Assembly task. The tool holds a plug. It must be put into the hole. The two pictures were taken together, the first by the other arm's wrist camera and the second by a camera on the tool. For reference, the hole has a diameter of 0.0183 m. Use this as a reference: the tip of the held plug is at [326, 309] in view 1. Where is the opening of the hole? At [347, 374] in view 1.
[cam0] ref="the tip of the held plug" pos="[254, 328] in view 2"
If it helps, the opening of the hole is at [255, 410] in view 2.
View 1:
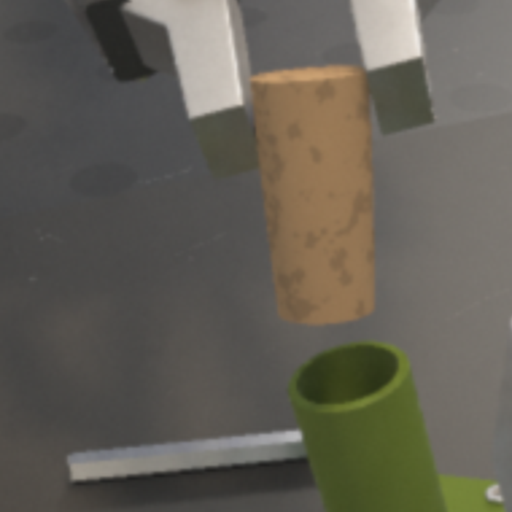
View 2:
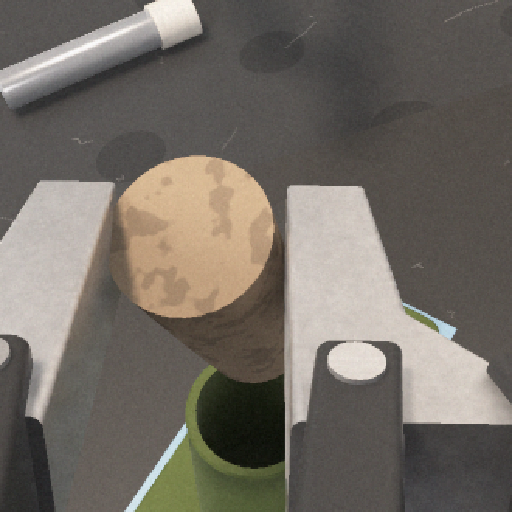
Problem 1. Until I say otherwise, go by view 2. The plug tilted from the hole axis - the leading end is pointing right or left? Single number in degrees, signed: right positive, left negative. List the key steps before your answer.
Leading end at [254, 328]
30 mm back along its center line: [205, 258]
If it were straight, that would be at [254, 208]
The difference has a component of 48.3 px left
At about 8.66 px/mm, that's 48.3 / 8.66 = 5.6 mm
Its rear end leans asin(5.6 / 30) = 11° that way, so its leading end points right
Answer: 11

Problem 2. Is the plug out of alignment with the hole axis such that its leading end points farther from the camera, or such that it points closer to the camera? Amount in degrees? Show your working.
Leading end at [254, 328]
30 mm back along its center line: [205, 258]
If it were straight, that would be at [254, 208]
The difference has a component of 44.6 px closer to the camera
At about 7.19 px/mm, that's 44.6 / 7.19 = 6.2 mm
Its rear end leans asin(6.2 / 30) = 12° that way, so its leading end points farther from the camera
Answer: farther, 12°

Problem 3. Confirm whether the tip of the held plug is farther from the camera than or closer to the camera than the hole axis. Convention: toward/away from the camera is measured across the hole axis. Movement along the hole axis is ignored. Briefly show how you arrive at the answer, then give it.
View 2: leading end at [254, 328], hole at [255, 410]
View 1: leading end at [326, 309], hole at [347, 374]
Let g be the gap along the axis, d the offset away from view 2's camera, and s the offset to the right in view 2
s ≈ 0.0 mm
In view 2 it looks 11.5 mm out along the axis: 0.39 g + 0.92 d = 11.5
In view 1 it looks 10.9 mm out along the axis: 0.86 g - 0.51 d + 0.03 s = 10.9
Solving: g = 16.1 mm, d = 5.7 mm
Answer: farther
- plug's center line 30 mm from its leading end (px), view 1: [313, 124]
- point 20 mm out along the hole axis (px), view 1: [318, 273]
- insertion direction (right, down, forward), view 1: [0.27, 0.83, 0.48]
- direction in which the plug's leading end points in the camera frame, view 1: [0.08, 0.95, 0.30]
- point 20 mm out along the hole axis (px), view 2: [254, 352]
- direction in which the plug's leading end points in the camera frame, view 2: [0.16, 0.38, 0.91]
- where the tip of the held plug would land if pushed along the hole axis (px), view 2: [255, 376]
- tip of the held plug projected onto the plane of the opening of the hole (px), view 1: [349, 391]
